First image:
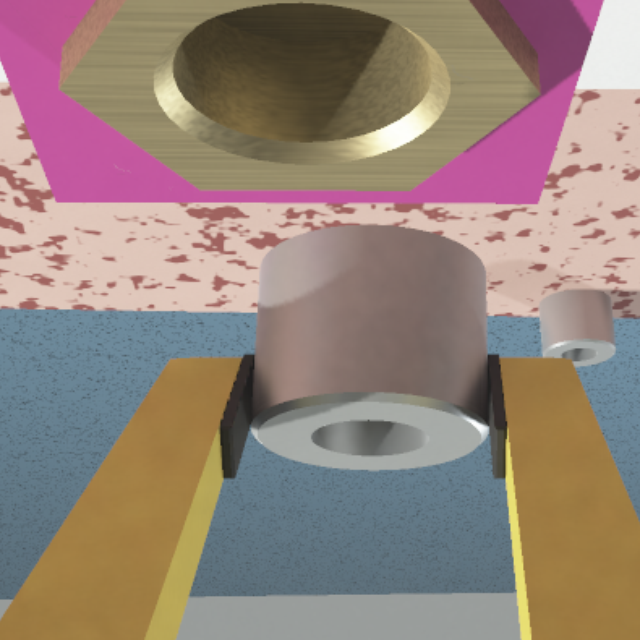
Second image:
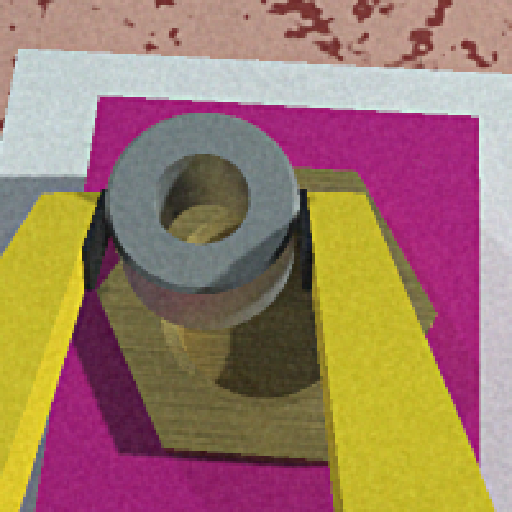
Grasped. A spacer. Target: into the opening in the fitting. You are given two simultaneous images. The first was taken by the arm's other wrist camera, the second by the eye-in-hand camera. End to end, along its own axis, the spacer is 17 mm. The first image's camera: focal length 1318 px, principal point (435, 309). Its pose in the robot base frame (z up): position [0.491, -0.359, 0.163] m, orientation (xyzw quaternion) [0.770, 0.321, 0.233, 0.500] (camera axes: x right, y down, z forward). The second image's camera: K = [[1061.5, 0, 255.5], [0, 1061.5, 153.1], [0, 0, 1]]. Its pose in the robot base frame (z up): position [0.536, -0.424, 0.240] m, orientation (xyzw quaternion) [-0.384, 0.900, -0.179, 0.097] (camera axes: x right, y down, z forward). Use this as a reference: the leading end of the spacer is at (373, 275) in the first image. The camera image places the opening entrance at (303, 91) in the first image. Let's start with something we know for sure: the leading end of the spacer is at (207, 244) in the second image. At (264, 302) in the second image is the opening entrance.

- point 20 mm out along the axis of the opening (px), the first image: (303, 263)
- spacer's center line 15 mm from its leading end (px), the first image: (370, 416)
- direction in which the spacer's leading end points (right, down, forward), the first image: [0.00, -0.92, 0.40]
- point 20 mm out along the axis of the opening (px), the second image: (260, 261)
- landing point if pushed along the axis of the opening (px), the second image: (218, 288)
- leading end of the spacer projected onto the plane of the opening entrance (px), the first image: (369, 101)
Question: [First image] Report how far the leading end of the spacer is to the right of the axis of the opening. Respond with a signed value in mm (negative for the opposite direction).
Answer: 7
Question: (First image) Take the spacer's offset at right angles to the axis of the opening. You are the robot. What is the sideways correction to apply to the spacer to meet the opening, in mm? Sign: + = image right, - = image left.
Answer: -7 mm
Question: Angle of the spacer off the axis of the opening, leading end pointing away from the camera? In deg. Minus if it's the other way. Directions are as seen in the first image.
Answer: 0
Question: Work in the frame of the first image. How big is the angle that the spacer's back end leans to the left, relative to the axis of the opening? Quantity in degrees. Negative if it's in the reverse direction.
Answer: 2
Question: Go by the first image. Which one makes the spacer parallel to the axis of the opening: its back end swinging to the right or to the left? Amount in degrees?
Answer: right, 2 degrees
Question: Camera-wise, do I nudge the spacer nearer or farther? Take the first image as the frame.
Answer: nearer
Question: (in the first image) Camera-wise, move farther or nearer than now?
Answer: Nearer
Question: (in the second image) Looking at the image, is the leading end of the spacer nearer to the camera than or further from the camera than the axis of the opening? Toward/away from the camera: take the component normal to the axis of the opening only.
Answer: further
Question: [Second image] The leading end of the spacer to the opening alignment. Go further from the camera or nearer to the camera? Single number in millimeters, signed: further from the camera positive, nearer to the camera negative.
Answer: -3
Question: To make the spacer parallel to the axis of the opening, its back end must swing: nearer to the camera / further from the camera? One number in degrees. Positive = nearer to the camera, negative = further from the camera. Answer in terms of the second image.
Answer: -1
